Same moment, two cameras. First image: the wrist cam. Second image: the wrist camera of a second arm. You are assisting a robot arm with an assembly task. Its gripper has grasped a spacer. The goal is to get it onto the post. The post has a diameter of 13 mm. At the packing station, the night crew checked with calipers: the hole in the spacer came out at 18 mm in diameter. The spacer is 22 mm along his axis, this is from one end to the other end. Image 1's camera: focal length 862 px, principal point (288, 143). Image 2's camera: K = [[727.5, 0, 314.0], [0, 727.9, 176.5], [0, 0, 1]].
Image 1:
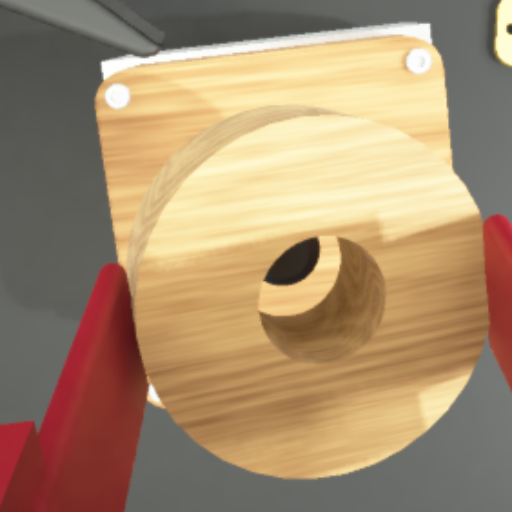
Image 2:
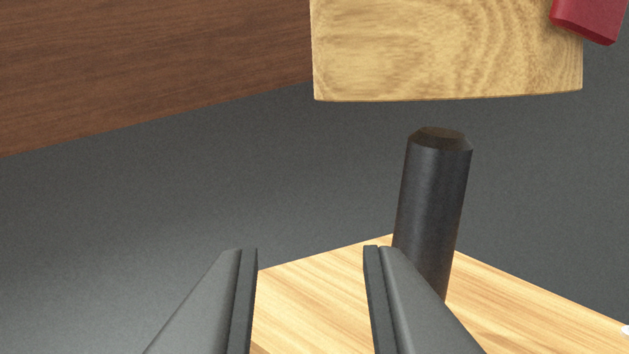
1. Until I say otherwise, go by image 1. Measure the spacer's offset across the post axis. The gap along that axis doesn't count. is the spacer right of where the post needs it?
yes

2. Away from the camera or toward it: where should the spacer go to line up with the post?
Away from it

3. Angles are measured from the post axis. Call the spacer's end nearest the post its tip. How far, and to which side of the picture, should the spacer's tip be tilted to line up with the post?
13° to the right

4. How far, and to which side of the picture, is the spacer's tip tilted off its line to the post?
13° to the left

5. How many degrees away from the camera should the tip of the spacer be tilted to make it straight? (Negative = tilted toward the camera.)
-2°
